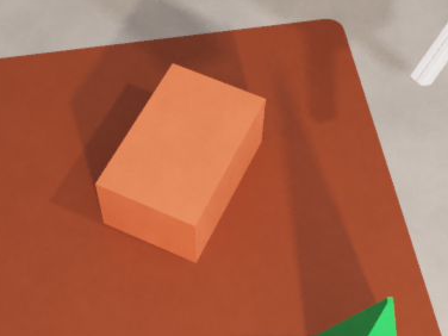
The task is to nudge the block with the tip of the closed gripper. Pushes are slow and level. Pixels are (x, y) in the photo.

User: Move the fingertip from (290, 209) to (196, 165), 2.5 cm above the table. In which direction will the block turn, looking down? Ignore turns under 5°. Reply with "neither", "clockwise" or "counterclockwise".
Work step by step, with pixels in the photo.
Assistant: In the photo, it goes mostly left.
The center of mass is at (184, 161).
The push's line passes through the center of mass.
Pushing left, through the center of mass, slides it with almost no turn.
Answer: neither
